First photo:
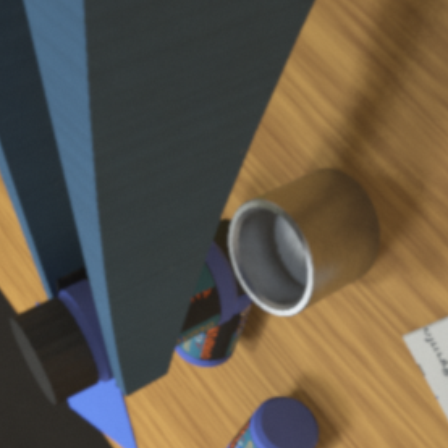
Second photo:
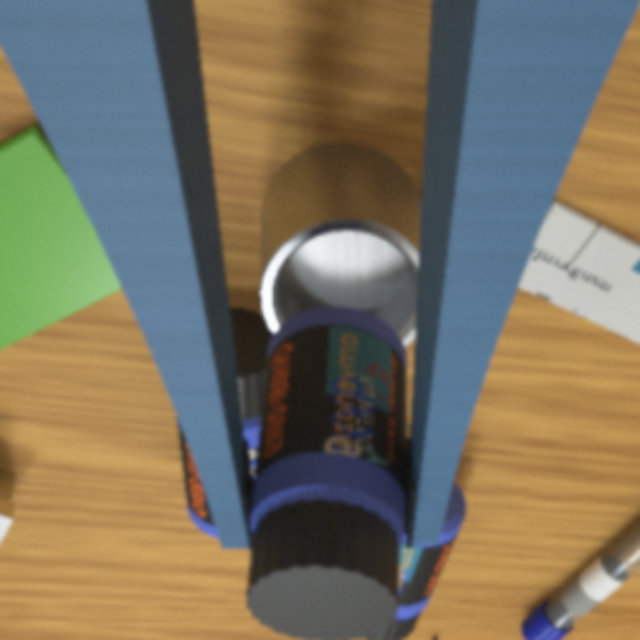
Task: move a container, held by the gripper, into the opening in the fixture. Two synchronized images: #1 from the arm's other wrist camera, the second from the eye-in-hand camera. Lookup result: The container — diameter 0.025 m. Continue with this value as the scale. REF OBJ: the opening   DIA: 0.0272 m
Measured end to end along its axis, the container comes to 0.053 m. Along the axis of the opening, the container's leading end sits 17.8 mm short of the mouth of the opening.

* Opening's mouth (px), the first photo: [268, 260]
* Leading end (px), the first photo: [213, 273]
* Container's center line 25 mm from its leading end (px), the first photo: [131, 313]
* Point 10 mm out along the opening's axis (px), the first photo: [240, 274]
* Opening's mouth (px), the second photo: [347, 300]
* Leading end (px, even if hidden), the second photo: [338, 352]
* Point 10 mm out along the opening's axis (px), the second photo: [350, 334]
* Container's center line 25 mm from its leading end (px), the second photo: [331, 463]
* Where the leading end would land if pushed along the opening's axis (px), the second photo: [334, 289]
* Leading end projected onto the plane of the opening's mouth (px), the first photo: [264, 248]
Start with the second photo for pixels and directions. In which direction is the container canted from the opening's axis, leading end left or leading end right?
Right
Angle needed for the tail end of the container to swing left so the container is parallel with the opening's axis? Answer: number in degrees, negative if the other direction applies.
-5.6
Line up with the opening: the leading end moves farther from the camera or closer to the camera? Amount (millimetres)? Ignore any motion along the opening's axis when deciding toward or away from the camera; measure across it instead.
2.5 mm farther
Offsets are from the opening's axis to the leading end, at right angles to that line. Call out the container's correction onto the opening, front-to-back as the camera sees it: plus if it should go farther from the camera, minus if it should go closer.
+2.5 mm
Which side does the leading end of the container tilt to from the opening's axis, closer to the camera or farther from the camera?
Closer
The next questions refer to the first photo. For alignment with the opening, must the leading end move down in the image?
Yes
